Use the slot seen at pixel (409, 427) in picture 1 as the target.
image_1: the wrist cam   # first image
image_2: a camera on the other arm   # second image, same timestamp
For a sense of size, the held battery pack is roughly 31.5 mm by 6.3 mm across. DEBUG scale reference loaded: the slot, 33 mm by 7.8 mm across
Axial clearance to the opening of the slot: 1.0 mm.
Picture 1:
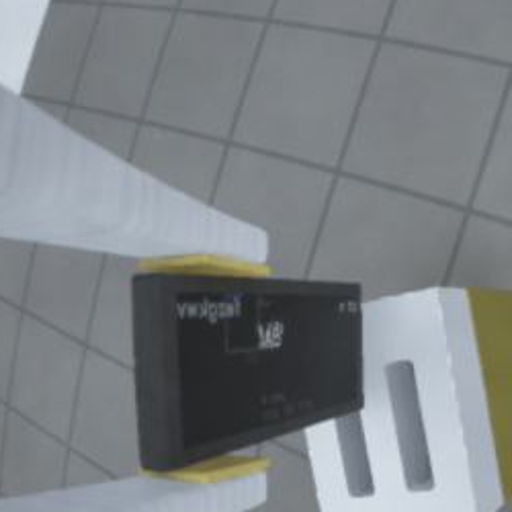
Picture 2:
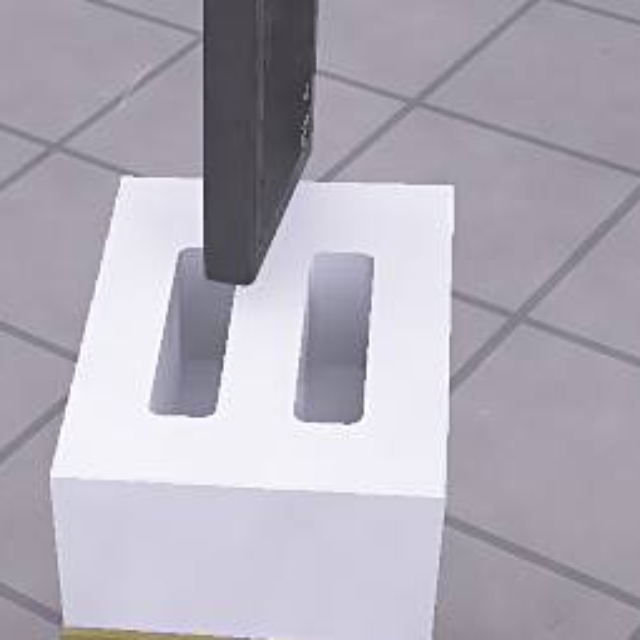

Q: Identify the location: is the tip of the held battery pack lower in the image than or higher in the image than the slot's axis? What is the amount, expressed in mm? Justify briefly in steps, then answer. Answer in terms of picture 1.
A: Leading end at (353, 346), slot at (409, 427)
Gap along the axis ≈ 1.0 mm
Pushed straight in, it lands at (354, 346)
Its miss has a component of 92.5 px toward the top of the picture
Scale that way ≈ 4.04 px/mm
Offset = 92.5 / 4.04 = 22.9 mm
Final answer: Higher, 22.9 mm
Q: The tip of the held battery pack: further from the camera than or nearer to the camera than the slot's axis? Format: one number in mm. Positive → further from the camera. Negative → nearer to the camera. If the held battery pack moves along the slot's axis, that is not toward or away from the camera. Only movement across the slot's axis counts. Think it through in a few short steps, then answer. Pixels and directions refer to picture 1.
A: Picture 1: leading end at (353, 346), slot at (409, 427)
Picture 2: leading end at (260, 217), slot at (335, 333)
Let g be the gap along the axis, d the offset away from picture 1's camera, and s the offset downward in picture 1
s ≈ -22.9 mm
In picture 1 it looks 4.7 mm out along the axis: 0.4 g + 0.9 d + 0.15 s = 4.7
In picture 2 it looks 14.4 mm out along the axis: 0.79 g - 0.04 d - 0.61 s = 14.4
Solving: g = 1.0 mm, d = 8.6 mm
Final answer: 8.6
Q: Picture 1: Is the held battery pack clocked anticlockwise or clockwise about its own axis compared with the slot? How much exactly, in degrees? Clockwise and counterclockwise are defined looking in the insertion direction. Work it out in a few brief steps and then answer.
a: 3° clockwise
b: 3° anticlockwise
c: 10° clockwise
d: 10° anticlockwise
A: Across its leading end, its midline runs from (351, 287) to (354, 404)
Matched to the slot, that would run from (343, 288) to (363, 404)
So it's rolled about 10° clockwise
Final answer: c
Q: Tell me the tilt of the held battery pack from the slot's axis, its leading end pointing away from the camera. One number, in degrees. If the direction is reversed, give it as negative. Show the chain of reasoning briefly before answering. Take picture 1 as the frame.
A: If it were straight, the held battery pack would be seen about 26° from end-on
It's seen about 26° from end-on
Its tail end leans 26 - 26 = 0°
Final answer: 0
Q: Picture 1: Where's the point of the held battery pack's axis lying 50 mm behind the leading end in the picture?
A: (239, 361)
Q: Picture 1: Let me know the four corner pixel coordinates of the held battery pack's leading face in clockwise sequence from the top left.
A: (344, 287), (359, 287), (362, 405), (347, 404)
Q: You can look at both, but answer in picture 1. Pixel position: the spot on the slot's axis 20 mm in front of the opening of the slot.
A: (376, 441)
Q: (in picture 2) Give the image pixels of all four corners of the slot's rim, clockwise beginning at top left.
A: (311, 251), (375, 253), (362, 425), (291, 421)
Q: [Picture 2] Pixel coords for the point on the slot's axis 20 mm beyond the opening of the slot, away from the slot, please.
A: (341, 188)
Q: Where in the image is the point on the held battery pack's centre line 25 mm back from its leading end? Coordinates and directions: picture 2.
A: (263, 37)
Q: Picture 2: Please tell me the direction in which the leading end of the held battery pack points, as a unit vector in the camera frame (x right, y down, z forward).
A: [0.06, 0.70, 0.71]
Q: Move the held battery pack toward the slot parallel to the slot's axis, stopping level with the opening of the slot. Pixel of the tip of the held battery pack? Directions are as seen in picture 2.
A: (260, 224)
